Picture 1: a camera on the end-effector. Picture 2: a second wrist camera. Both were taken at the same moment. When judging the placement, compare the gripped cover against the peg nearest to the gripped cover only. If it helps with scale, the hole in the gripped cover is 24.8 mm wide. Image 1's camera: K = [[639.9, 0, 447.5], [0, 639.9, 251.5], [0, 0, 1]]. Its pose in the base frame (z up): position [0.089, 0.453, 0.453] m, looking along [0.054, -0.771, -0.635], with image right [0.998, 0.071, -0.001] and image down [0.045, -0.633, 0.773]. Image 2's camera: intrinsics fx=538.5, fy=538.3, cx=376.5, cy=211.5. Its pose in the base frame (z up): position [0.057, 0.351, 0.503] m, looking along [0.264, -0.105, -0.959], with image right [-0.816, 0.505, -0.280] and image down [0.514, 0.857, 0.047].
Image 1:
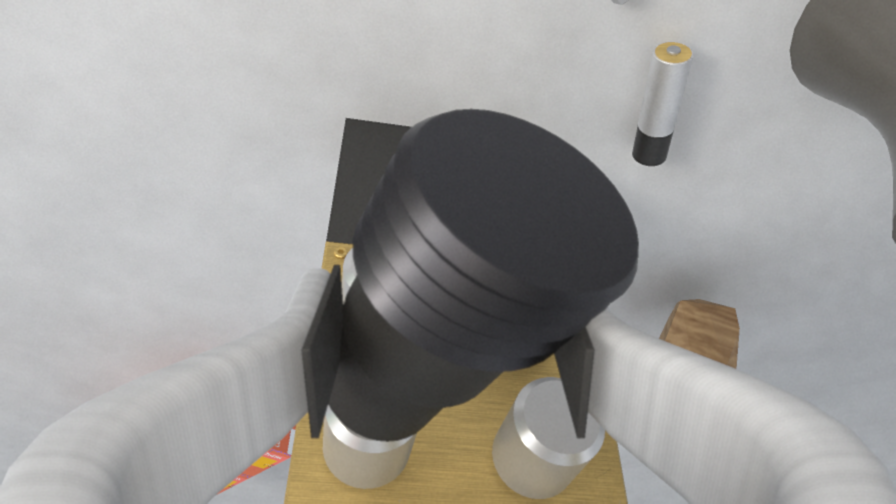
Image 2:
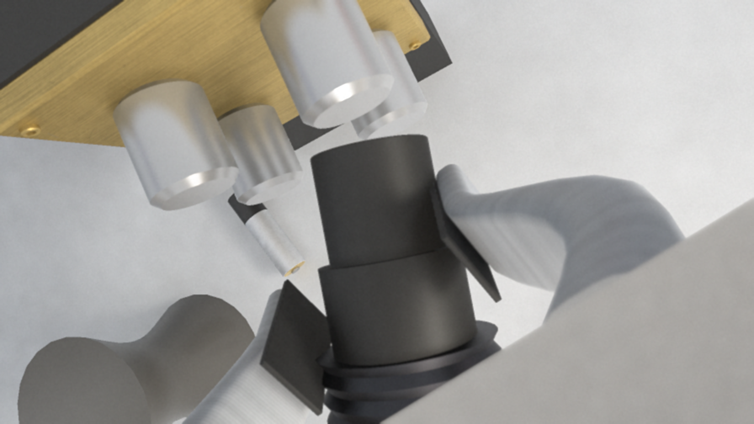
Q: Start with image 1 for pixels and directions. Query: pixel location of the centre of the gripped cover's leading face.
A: (380, 382)
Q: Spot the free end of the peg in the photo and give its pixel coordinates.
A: (375, 401)
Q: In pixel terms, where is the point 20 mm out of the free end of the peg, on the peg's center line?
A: (383, 358)
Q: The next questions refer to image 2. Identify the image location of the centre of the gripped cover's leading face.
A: (368, 148)
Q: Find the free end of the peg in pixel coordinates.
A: (352, 108)
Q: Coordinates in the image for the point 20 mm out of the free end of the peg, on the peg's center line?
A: (389, 187)
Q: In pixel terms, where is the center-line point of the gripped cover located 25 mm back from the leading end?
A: (389, 257)
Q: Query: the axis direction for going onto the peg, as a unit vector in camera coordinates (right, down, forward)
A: [-0.42, -0.90, 0.08]
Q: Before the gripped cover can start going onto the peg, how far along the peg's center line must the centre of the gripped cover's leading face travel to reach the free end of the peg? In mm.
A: 9.9 mm
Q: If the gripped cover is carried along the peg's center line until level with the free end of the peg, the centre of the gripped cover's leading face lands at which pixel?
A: (350, 109)
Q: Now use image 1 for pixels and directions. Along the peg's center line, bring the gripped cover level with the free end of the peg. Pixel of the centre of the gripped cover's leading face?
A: (376, 402)
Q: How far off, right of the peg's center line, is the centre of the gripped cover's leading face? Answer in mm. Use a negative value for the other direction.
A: 0.4
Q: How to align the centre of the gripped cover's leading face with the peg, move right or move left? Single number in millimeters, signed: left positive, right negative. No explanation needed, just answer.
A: 0.4
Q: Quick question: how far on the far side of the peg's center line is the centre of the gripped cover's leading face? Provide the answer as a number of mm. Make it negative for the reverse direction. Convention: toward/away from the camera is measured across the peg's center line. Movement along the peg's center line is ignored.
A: -0.2
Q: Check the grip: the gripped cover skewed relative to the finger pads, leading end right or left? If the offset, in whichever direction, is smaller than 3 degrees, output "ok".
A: left
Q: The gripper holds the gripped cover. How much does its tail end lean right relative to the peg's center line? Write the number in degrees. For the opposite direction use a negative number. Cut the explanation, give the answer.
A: 15
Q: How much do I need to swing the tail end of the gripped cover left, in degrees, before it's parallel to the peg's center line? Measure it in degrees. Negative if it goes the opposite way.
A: 15
